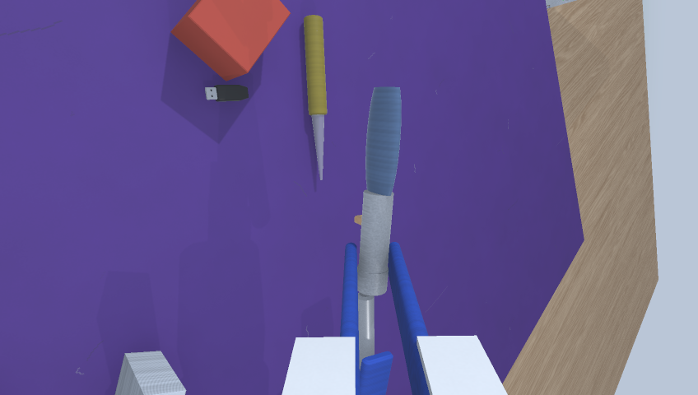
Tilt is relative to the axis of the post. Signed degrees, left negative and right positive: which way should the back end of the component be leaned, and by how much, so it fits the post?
-4°

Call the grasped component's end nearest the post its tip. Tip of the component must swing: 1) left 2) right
2

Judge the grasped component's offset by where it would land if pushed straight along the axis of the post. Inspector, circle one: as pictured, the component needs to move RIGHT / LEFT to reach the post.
Left

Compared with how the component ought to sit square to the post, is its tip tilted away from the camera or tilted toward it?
Toward it

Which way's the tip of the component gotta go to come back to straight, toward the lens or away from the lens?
Away

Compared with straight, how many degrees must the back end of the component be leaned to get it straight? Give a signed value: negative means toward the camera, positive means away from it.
-5°
